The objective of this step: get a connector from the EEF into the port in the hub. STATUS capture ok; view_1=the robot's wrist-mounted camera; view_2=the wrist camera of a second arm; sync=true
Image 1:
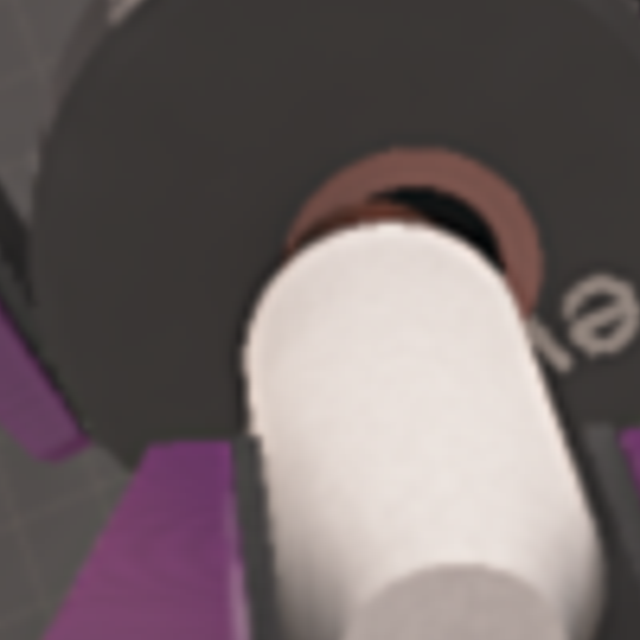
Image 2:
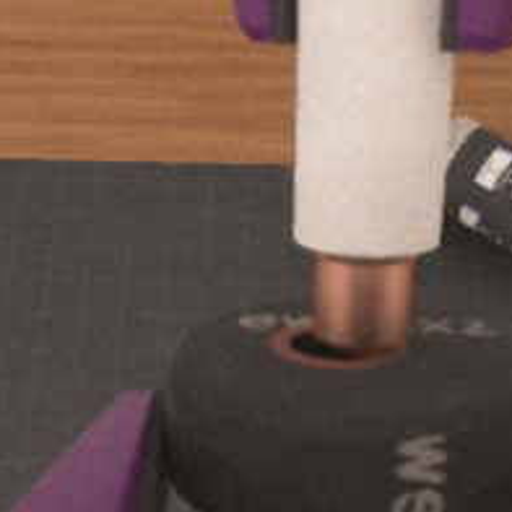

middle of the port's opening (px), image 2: [338, 344]
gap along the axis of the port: 0.3 mm
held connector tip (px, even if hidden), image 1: [367, 277]
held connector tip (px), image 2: [360, 345]
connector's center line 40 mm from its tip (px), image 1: [426, 540]
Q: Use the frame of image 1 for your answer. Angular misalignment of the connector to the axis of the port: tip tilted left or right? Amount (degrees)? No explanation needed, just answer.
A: 0 deg
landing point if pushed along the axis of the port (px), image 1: [367, 275]
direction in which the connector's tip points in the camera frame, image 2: [-0.02, 0.90, 0.43]
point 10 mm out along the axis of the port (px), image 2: [341, 269]
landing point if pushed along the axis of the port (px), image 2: [360, 348]
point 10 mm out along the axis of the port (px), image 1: [425, 329]
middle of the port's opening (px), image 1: [411, 274]
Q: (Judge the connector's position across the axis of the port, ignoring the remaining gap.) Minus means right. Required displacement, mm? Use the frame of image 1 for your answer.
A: -3.0 mm
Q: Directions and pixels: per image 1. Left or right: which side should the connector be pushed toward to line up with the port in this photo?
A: right
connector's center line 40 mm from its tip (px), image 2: [378, 9]
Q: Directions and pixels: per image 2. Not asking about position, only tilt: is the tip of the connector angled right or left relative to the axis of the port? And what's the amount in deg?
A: 0 deg
